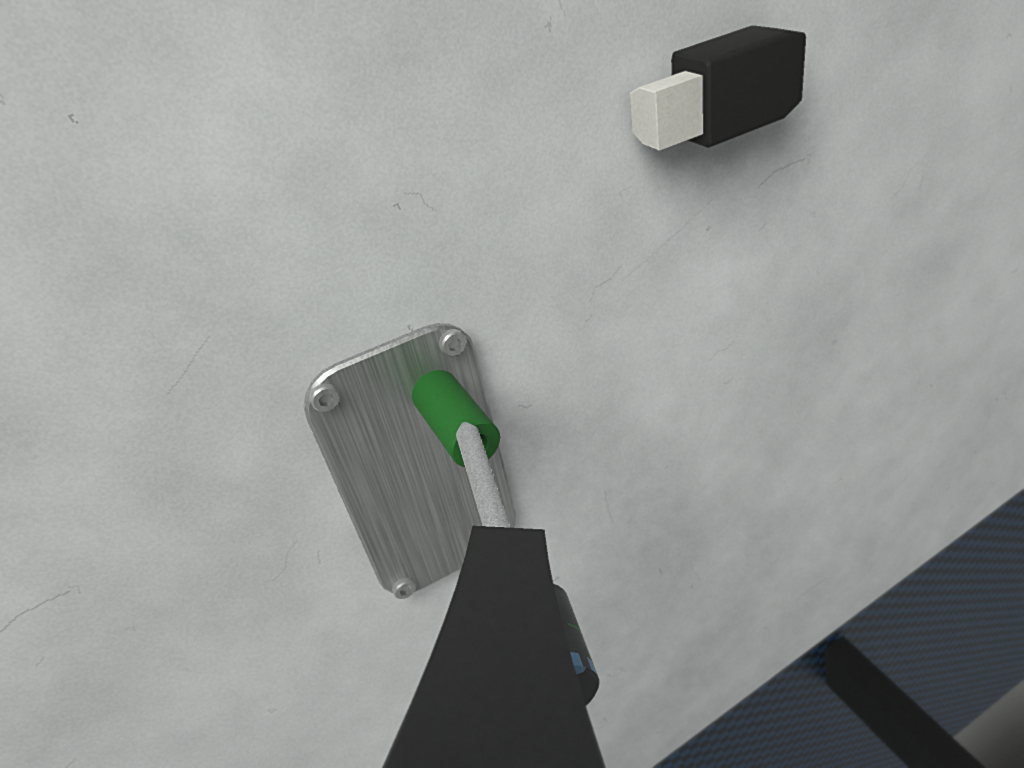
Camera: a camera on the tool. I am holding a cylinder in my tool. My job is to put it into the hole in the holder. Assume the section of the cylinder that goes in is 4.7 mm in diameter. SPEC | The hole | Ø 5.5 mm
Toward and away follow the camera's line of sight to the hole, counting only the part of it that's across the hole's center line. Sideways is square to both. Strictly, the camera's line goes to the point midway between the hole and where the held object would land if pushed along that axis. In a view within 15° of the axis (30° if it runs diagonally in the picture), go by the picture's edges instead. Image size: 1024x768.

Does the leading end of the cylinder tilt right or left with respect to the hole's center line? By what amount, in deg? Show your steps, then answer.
Leading end at [464, 424]
20 mm back along its center line: [485, 492]
If it were straight, that would be at [507, 479]
The difference has a component of 24.6 px left
At about 5.32 px/mm, that's 24.6 / 5.32 = 4.6 mm
Its tail end leans asin(4.6 / 20) = 13° that way, so its leading end points right
=> 13° right
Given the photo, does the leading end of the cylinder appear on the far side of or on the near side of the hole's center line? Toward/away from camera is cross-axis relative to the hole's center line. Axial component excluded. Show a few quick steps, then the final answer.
Leading end at [464, 424], hole at [476, 445]
Gap along the axis ≈ 1.3 mm
Pushed straight in, it lands at [462, 421]
Its miss has a component of 27.7 px to the near side
Scale that way ≈ 3.46 px/mm
Offset = 27.7 / 3.46 = 8.0 mm
=> near side
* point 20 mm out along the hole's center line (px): [518, 500]
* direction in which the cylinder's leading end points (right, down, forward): [-0.25, -0.59, 0.77]
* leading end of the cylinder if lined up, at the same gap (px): [479, 448]
